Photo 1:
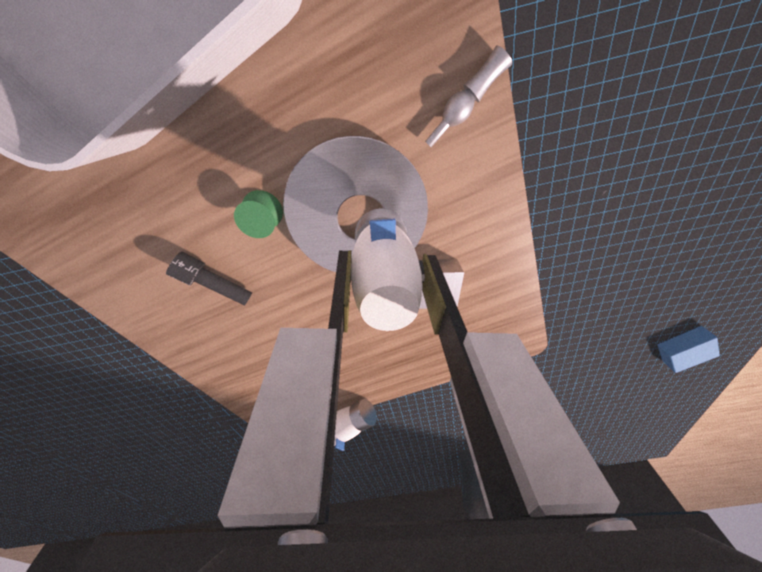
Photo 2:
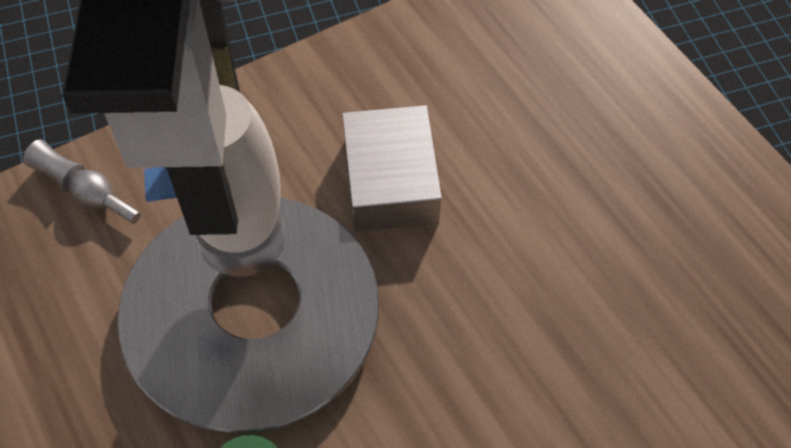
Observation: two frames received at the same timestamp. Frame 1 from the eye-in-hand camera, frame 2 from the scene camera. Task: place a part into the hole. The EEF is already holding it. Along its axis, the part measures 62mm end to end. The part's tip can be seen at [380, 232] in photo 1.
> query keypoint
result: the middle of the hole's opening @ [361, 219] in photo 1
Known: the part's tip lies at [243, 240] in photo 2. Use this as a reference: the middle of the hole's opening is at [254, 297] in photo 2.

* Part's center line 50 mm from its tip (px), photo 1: [387, 289]
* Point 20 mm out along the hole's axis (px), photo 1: [361, 235]
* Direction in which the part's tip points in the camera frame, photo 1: [-0.05, -0.58, 0.81]
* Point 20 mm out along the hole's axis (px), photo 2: [246, 267]
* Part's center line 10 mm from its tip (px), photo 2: [238, 223]
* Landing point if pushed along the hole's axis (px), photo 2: [250, 269]
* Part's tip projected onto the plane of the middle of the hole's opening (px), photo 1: [379, 217]
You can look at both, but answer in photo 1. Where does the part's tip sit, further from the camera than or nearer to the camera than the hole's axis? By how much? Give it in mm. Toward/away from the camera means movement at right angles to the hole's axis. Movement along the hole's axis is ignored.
Nearer, 1 mm
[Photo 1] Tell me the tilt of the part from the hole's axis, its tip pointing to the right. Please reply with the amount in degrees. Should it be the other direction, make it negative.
0
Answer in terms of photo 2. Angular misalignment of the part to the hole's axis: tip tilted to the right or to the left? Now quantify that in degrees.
0 deg
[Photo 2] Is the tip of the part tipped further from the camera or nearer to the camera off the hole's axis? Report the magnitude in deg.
0 deg
